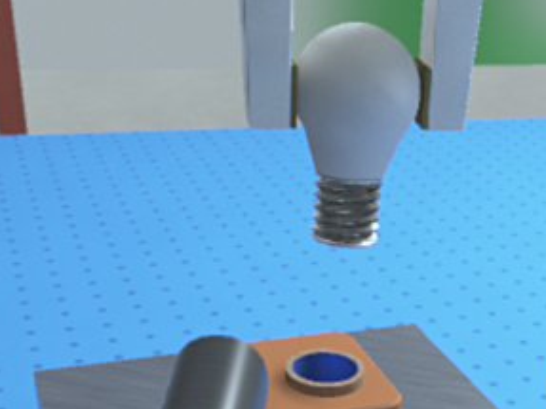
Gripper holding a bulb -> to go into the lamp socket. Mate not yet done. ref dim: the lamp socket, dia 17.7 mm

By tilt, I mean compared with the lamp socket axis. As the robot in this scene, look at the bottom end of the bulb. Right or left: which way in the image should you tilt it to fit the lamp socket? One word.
right
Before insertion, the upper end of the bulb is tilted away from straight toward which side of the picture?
Right
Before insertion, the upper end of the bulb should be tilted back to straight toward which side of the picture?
Left
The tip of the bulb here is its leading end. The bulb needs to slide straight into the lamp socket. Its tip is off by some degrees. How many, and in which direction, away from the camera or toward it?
5 degrees, toward the camera.
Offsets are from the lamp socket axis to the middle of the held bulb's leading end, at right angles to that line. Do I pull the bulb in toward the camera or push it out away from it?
Pull it in toward the camera, 2.1 mm.
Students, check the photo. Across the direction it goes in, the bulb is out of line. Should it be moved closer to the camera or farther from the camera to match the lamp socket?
Closer
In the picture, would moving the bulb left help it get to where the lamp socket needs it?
Yes
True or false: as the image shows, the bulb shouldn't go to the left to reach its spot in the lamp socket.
False
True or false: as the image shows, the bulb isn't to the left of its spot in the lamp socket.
True
